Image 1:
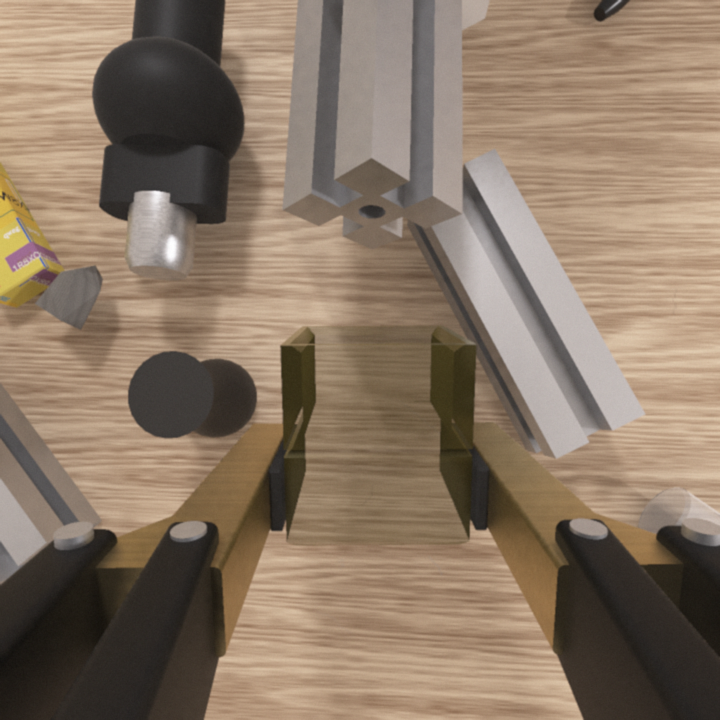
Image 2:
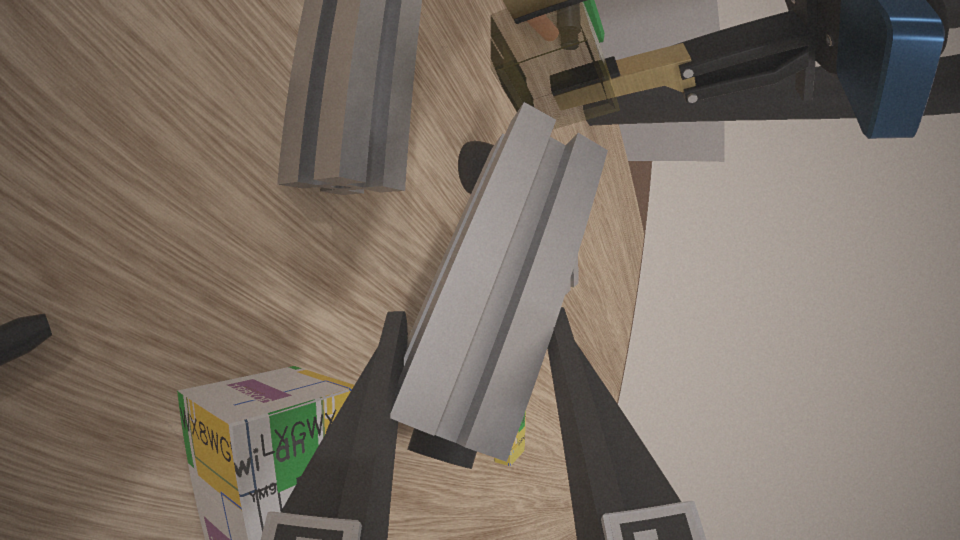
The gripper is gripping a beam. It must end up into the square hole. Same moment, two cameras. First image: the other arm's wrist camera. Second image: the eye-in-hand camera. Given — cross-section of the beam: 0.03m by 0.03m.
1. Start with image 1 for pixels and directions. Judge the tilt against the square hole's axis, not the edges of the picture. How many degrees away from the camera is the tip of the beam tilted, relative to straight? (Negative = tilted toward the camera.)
-21°
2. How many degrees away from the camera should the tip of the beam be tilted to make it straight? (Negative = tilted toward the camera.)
21°
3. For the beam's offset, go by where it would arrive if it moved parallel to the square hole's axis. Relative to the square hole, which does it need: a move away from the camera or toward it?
toward
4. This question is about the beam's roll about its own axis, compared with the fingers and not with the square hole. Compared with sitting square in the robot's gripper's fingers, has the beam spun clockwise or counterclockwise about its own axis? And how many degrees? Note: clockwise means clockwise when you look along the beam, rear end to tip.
Clockwise, 19°
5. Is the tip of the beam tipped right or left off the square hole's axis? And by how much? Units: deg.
Left, 2°
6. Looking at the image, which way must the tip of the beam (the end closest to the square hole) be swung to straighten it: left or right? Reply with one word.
right
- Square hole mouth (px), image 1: (375, 333)
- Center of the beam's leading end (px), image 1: (371, 212)
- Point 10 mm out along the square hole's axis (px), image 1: (375, 289)
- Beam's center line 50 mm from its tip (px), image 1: (378, 30)
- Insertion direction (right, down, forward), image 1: [0.00, 0.99, 0.17]
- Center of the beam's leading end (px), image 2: (546, 148)
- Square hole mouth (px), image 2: (559, 89)
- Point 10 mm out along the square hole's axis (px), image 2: (561, 106)
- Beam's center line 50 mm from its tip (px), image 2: (495, 282)
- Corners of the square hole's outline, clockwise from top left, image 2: (503, 72), (585, 44), (609, 106), (535, 128)
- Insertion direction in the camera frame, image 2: [0.02, -0.88, 0.47]
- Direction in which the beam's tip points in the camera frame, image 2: [0.35, -0.87, 0.33]
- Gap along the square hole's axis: 27.9 mm
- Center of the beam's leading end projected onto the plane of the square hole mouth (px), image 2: (540, 96)
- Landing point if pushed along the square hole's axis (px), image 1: (372, 330)
